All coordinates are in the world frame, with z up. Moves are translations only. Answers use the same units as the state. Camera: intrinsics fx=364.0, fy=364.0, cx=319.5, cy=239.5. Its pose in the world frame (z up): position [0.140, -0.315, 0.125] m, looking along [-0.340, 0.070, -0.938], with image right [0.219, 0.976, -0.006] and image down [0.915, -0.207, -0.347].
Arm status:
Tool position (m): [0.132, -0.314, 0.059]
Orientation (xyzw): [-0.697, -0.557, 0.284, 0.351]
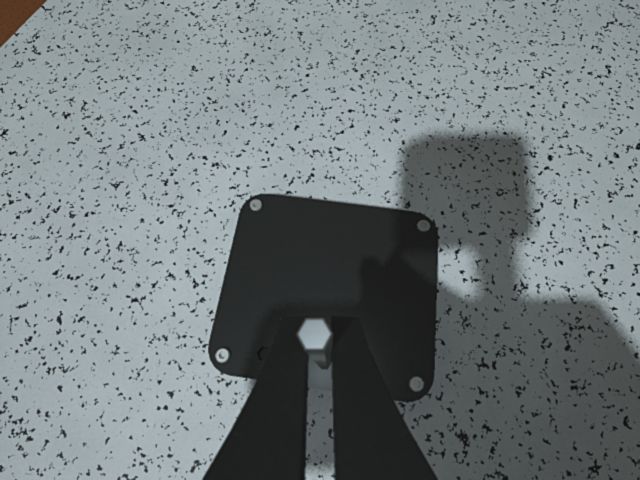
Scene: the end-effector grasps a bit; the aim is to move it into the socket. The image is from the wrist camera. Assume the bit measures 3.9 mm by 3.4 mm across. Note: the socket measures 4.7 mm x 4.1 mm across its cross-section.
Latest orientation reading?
[-0.697, -0.557, 0.284, 0.351]
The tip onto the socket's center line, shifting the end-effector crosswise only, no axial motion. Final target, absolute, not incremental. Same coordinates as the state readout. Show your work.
Now at [0.132, -0.314, 0.059]
Move by [-0.007, -0.018, 0.000]
x: 0.132 - 0.007 = 0.125
y: -0.314 - 0.018 = -0.332
z: 0.059 + 0.000 = 0.059
=> [0.125, -0.332, 0.059]
